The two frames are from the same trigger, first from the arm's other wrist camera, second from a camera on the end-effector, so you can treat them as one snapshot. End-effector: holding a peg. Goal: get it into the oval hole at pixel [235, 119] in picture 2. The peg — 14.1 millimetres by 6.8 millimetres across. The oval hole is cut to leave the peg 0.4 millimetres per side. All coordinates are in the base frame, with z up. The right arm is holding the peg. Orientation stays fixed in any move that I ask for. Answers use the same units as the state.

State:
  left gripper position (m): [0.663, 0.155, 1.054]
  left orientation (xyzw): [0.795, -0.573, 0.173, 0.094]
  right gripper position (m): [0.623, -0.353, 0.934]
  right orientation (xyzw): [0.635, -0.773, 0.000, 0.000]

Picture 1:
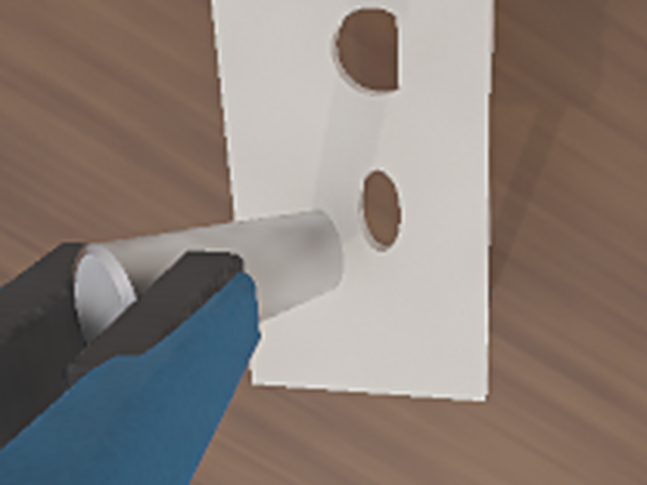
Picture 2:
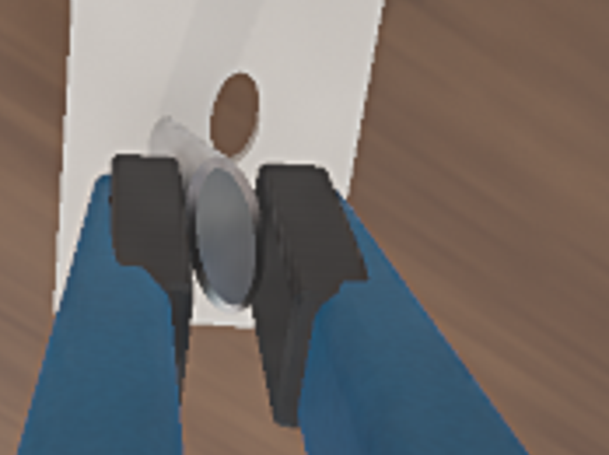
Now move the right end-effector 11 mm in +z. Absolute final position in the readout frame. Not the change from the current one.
[0.623, -0.353, 0.945]
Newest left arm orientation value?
[0.795, -0.573, 0.173, 0.094]
